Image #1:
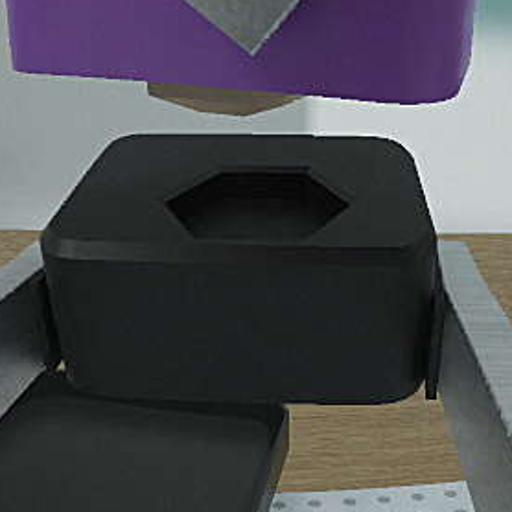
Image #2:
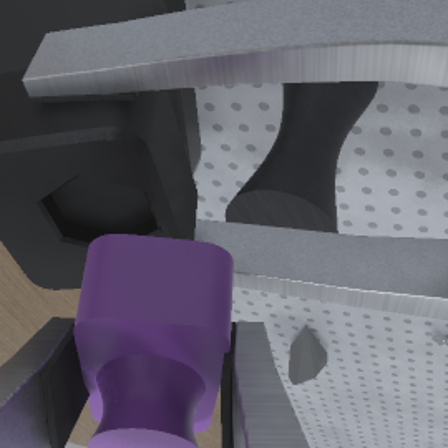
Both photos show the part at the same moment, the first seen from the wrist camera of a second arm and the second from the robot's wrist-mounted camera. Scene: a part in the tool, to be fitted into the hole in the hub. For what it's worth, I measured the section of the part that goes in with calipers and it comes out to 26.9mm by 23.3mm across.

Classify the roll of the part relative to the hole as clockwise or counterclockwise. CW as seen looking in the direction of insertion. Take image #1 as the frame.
Clockwise

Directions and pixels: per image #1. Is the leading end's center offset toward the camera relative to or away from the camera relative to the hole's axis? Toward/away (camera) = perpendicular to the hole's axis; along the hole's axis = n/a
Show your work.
Image #1: leading end at (237, 102), hole at (256, 198)
Image #2: leading end at (160, 289), hole at (99, 217)
Let g be the gap along the axis, d the offset away from image #1's camera, and s the offset to the right in image #1
s ≈ -2.4 mm
In image #1 it looks 12.5 mm out along the axis: 0.91 g + 0.42 d = 12.5
In image #2 it looks 16.6 mm across the axis (right is positive): -0.85 d - 0.52 s = 16.6
Solving: g = 22.1 mm, d = -18.1 mm
Final answer: Toward

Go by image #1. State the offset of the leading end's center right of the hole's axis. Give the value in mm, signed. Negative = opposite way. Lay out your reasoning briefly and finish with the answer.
Leading end at (237, 102), hole at (256, 198)
Gap along the axis ≈ 22.1 mm
Pushed straight in, it lands at (242, 251)
Its miss has a component of 15.8 px left
Scale that way ≈ 6.47 px/mm
Offset = 15.8 / 6.47 = 2.4 mm
Final answer: -2.4

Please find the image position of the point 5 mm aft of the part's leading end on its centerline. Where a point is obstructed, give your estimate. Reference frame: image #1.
(237, 65)

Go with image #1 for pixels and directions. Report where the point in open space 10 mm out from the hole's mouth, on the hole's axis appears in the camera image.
(255, 141)

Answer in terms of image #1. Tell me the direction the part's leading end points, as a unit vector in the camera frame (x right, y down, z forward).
[-0.03, 0.91, 0.42]

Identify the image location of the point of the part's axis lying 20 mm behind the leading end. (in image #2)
(152, 368)

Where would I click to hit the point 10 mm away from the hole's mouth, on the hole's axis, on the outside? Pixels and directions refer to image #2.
(93, 250)

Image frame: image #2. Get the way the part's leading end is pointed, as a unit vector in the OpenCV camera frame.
[0.02, -0.86, 0.51]

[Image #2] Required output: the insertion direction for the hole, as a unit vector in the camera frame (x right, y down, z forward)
[0.02, -0.86, 0.51]

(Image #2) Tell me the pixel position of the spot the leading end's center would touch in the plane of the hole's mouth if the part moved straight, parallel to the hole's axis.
(169, 213)
